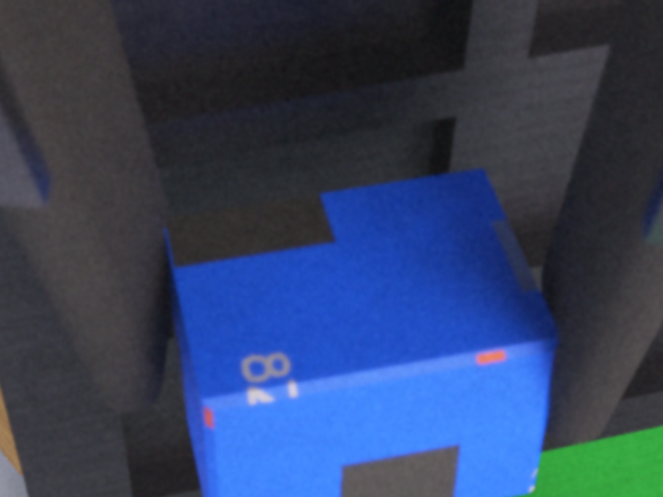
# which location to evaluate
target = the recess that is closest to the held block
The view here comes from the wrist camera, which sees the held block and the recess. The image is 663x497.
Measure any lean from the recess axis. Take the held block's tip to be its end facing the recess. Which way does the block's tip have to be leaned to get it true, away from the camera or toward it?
Toward
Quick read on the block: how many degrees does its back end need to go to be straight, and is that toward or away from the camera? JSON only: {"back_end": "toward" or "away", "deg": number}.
{"back_end": "away", "deg": 6}
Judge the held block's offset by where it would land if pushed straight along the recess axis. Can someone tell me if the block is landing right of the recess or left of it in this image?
It's landing right of it.
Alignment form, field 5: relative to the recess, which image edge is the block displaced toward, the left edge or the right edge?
Right edge
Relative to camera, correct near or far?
Far
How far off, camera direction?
4.1 mm too close to the camera.
